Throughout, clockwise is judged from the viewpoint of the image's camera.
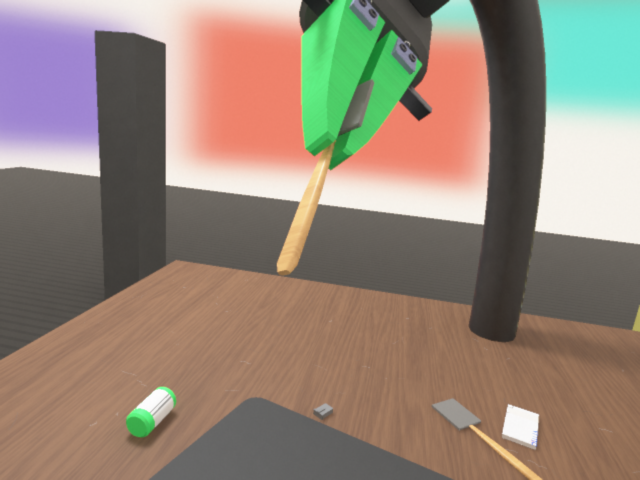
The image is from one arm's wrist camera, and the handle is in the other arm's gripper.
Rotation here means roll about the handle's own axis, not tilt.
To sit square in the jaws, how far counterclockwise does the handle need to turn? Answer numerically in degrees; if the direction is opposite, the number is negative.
14
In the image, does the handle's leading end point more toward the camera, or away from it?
toward
